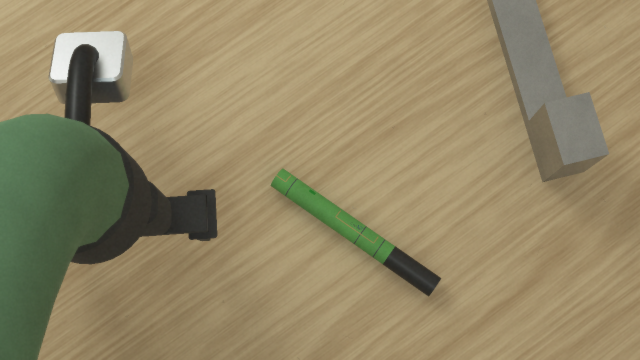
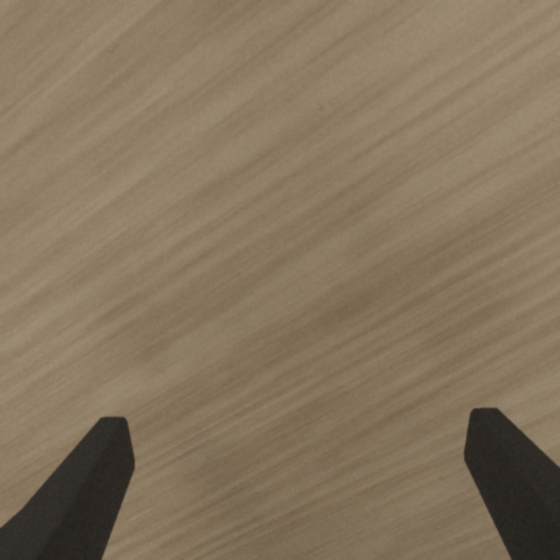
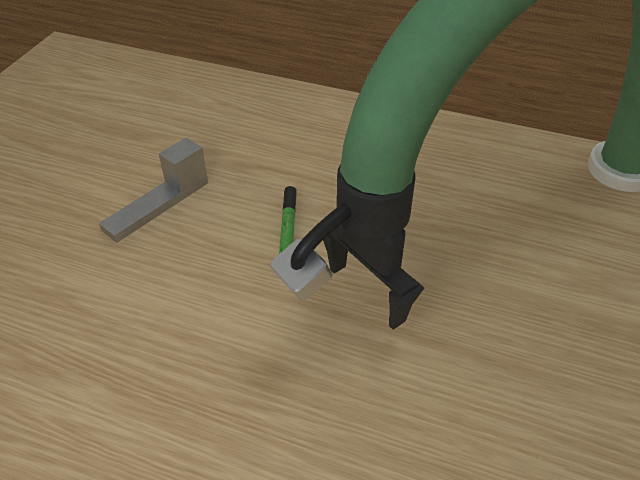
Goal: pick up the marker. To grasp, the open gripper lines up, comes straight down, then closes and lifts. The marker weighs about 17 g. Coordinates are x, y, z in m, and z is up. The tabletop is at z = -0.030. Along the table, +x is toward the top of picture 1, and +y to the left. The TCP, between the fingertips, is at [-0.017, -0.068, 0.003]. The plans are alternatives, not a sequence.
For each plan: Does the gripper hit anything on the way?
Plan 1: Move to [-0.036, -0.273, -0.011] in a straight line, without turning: No
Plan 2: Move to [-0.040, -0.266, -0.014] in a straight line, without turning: No
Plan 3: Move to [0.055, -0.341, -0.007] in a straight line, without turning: Yes
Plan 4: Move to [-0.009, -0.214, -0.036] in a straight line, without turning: Yes
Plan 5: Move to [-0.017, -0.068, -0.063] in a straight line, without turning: Yes
